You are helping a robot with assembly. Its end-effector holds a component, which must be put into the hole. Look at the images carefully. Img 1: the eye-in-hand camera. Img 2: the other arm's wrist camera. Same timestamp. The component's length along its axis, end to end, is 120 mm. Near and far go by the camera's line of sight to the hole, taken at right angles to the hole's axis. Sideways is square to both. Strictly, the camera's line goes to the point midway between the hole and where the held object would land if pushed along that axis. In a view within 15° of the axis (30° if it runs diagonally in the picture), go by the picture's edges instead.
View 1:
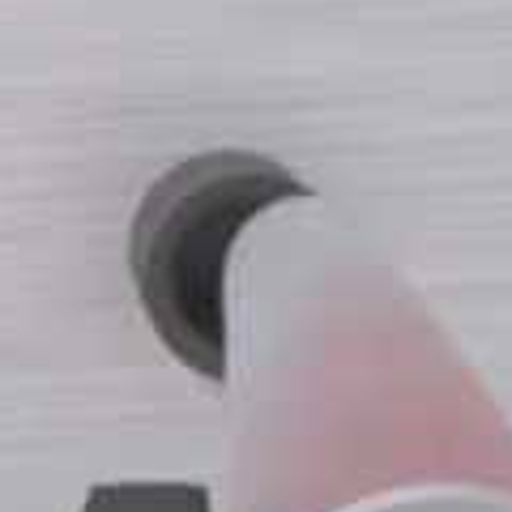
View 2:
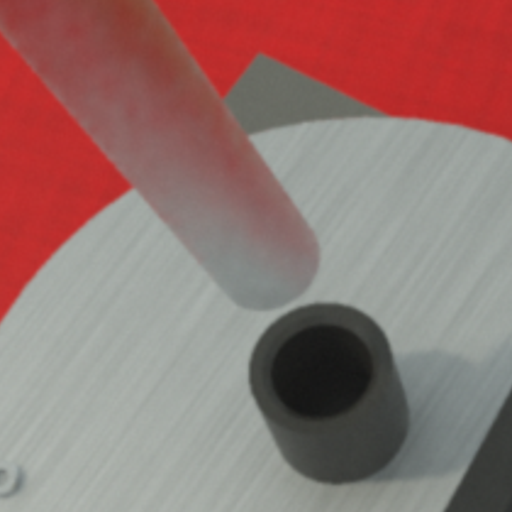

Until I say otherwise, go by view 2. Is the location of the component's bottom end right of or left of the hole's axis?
Left
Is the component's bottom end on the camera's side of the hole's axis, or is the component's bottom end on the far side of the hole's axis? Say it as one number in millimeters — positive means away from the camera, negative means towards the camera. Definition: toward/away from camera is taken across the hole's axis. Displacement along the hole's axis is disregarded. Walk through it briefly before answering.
View 2: tip at (268, 261), hole at (320, 367)
View 1: tip at (305, 277), hole at (249, 280)
Let g be the gap along the axis, d the offset away from view 2's camera, and s the offset to the right in view 2
s ≈ -1.1 mm
In view 2 it looks 13.2 mm out along the axis: 0.46 g + 0.89 d = 13.2
In view 1 it looks 3.5 mm across the axis (right is positive): 0.94 d + 0.33 s = 3.5
Solving: g = 20.7 mm, d = 4.1 mm
So: 4.1
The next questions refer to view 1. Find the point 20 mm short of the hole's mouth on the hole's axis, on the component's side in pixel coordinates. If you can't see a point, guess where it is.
(283, 327)
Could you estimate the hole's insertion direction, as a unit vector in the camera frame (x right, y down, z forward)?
[0.00, -0.31, 0.95]
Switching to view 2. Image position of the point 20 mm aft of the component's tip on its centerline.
(205, 179)
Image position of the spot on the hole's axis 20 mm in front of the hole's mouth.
(290, 291)
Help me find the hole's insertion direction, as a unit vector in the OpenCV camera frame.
[0.03, 0.43, 0.90]
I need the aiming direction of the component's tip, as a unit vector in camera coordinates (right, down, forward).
[0.16, 0.37, 0.92]
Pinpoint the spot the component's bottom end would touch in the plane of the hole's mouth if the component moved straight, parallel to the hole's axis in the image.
(301, 343)
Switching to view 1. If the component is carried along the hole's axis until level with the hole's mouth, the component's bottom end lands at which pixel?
(267, 233)
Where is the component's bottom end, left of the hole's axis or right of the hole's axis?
Right
